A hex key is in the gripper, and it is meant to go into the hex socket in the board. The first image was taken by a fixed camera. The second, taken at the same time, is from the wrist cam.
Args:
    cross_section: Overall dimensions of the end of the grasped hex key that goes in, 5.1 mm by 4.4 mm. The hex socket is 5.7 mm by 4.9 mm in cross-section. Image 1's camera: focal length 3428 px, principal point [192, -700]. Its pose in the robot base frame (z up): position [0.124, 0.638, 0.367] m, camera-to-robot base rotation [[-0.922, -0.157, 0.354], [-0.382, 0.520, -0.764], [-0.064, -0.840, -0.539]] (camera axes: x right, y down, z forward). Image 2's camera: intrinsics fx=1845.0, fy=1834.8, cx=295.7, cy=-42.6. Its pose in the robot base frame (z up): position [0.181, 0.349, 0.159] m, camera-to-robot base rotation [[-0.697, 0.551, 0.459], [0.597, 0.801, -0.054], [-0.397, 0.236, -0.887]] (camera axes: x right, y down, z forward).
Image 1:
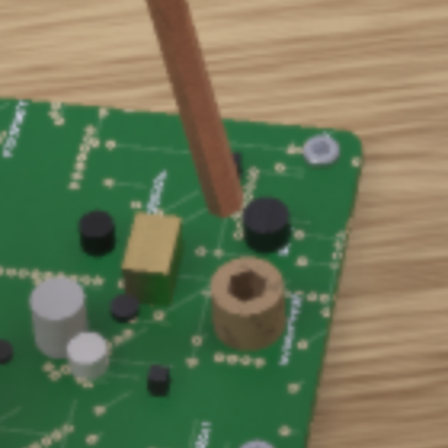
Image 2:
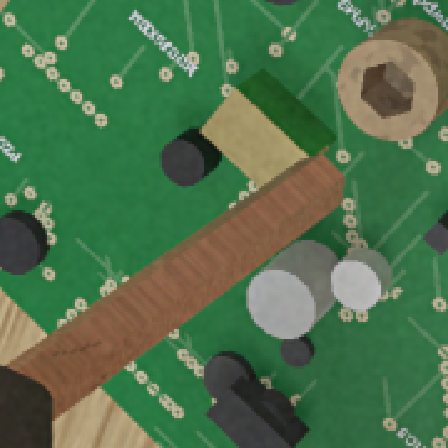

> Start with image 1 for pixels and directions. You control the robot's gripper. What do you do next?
Tilt the hex key's tail end 9° right and 7° toward the camera, pivoting on its tip. Turn it 2° clockwise, as seen from its tail end. Shift the hex key 1.7 mm right and 1.7 mm away from the camera. Then push it straight in.
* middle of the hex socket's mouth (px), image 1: [246, 285]
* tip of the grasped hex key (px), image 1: [227, 206]
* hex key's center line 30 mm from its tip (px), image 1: [173, 24]
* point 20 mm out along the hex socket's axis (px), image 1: [238, 180]
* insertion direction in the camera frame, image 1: [0.06, 0.84, 0.54]
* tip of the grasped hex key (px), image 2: [323, 179]
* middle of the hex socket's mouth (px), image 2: [387, 90]
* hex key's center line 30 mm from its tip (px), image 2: [89, 349]
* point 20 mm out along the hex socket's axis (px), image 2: [300, 163]
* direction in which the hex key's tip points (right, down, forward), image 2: [0.56, -0.30, 0.77]
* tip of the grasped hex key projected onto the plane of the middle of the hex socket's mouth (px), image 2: [396, 114]
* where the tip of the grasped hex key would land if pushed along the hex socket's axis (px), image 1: [234, 297]

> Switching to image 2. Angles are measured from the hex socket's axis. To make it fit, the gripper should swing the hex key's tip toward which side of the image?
Left

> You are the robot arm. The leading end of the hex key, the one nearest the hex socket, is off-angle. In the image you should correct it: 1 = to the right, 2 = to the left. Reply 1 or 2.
2

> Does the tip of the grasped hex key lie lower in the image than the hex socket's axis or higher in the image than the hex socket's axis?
lower
